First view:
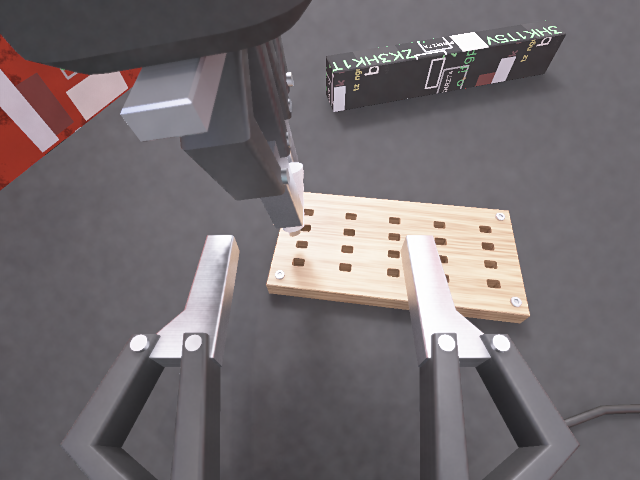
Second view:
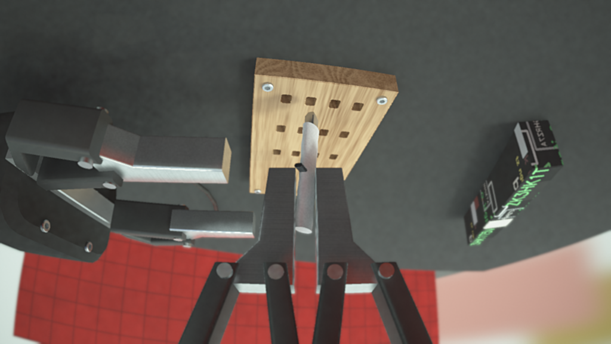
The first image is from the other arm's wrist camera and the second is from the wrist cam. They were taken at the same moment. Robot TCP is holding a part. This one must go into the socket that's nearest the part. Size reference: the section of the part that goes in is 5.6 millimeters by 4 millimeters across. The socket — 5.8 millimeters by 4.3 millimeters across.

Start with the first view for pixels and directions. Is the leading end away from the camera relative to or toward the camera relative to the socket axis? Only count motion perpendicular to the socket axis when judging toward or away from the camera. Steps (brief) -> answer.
The first view: leading end at x=294, y=234, socket at x=301, y=244
The second view: leading end at x=312, y=114, socket at x=310, y=101
Let g be the gap along the axis, d the offset away from the first view's camera, and s the offset to the right in the first view
s ≈ -2.9 mm
In the first view it looks 5.4 mm out along the axis: 0.54 g + 0.84 d + 0.01 s = 5.4
In the second view it looks 4.9 mm out along the axis: 0.79 g - 0.07 d + 0.61 s = 4.9
Solving: g = 8.5 mm, d = 1.0 mm
Final answer: away

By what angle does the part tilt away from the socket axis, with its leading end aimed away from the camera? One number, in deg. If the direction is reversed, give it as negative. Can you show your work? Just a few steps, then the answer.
Leading end at x=294, y=234
10 mm back along its center line: x=293, y=222
If it were straight, that would be at x=292, y=221
The difference has a component of 1.2 px toward the camera
At about 1.78 px/mm, that's 1.2 / 1.78 = 0.7 mm
Its tail end leans asin(0.7 / 10) = 4° that way, so its leading end points away from the camera
Final answer: 4

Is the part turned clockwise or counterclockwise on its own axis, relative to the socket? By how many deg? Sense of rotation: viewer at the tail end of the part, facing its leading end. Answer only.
counterclockwise, 30 degrees

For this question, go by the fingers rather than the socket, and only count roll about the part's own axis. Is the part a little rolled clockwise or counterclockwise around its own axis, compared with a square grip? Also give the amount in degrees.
counterclockwise, 21 degrees

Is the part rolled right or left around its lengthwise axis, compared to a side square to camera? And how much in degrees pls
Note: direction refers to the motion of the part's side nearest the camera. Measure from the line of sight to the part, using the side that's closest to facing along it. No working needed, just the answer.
right, 17 degrees

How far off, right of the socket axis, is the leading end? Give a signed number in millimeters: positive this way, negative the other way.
-2.9

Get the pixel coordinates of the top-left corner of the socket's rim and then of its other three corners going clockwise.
x=296, y=240, x=308, y=241, x=307, y=248, x=295, y=247

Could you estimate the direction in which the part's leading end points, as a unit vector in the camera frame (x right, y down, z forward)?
[-0.03, 0.49, 0.87]

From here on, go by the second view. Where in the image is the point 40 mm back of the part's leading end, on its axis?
x=304, y=212

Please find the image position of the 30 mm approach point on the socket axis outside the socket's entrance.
x=310, y=165

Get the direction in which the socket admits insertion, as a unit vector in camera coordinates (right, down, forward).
[0.01, -0.90, 0.44]

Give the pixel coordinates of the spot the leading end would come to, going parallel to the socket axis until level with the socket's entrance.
x=311, y=97

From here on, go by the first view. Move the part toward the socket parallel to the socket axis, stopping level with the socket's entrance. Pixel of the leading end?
x=295, y=243
